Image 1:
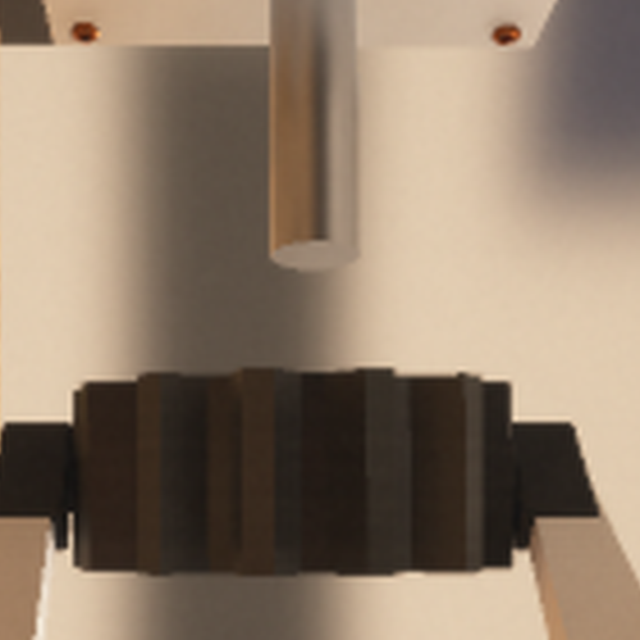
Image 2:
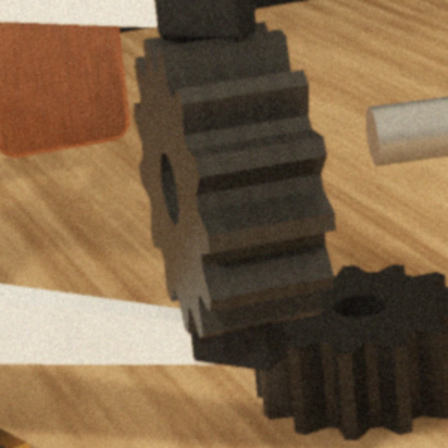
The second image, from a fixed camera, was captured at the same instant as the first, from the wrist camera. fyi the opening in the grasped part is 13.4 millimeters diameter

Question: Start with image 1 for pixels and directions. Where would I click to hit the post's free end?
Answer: (315, 256)
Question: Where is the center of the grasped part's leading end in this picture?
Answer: (290, 390)
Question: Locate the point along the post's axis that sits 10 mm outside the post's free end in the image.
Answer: (316, 332)
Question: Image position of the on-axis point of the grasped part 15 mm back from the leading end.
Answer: (290, 507)
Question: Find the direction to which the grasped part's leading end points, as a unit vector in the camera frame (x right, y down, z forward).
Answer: [0.00, -1.00, 0.02]
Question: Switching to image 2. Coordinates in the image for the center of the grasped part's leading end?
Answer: (287, 168)
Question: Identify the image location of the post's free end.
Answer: (372, 136)
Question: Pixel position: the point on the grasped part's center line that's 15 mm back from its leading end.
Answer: (209, 182)
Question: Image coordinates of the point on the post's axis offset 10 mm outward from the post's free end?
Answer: (320, 143)
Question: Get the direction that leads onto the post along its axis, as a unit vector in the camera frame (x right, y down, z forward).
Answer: [0.97, -0.13, 0.19]
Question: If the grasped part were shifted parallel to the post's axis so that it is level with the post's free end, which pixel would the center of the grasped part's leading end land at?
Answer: (376, 156)
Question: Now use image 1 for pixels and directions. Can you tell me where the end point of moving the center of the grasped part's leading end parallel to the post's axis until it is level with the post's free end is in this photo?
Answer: (289, 262)
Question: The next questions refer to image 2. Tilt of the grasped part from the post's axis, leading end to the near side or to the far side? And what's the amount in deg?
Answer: 7 degrees to the far side
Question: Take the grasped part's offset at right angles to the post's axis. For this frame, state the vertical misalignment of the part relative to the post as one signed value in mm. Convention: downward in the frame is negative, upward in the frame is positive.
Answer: -4 mm
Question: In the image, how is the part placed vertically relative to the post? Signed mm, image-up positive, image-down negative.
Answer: -4 mm
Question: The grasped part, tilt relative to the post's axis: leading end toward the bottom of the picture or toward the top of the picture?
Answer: up
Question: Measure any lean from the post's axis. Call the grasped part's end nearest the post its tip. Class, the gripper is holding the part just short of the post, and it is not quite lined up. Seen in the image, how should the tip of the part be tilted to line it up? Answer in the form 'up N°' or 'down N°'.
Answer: down 2°
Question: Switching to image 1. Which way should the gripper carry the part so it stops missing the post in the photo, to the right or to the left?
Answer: It should carry it to the right.
